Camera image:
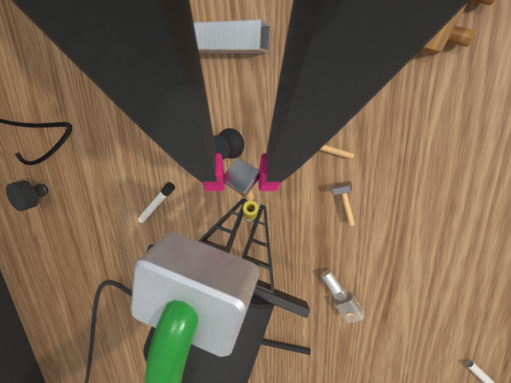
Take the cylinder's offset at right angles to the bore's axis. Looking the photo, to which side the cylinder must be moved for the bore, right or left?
Right
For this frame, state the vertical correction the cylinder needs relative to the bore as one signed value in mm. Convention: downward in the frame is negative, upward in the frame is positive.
-1 mm
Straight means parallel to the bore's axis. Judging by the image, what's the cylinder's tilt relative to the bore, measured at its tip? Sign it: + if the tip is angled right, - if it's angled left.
7.9°
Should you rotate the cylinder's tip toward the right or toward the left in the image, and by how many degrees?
Toward the left, 7.9°
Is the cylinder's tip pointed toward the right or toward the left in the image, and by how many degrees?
Toward the right, 7.9°
